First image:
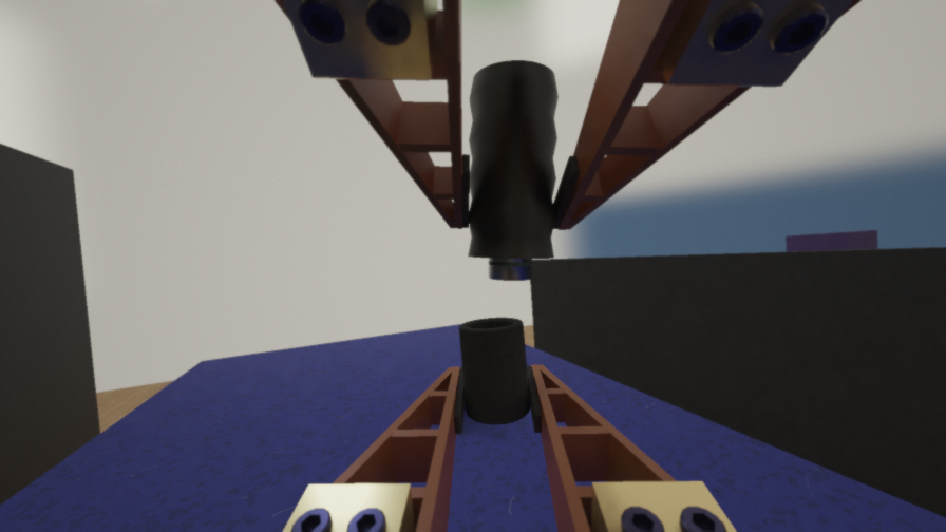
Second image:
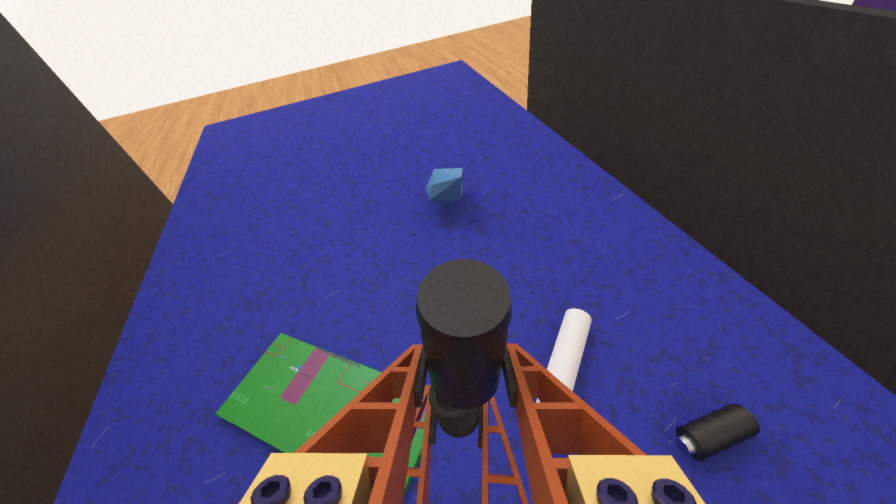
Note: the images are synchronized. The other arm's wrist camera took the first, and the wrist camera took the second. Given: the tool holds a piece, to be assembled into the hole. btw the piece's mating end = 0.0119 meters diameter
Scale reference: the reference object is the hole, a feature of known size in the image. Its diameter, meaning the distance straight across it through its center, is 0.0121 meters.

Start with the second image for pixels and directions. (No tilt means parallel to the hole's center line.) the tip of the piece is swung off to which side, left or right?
left
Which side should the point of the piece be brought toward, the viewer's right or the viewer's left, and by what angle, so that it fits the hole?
The viewer's right, 5°
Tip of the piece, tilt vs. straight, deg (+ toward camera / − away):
-4°
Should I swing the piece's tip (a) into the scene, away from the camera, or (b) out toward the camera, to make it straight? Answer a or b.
b
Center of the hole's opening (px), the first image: [490, 323]
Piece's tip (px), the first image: [510, 278]
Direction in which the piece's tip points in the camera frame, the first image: [-0.01, 1.00, 0.07]
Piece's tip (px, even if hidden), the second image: [464, 379]
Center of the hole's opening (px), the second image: [451, 393]
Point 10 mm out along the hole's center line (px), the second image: [447, 382]
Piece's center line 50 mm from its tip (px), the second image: [463, 299]
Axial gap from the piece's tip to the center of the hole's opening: 11.6 mm
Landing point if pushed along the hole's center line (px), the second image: [468, 392]
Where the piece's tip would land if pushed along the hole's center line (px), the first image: [513, 321]
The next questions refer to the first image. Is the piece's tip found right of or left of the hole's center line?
Right
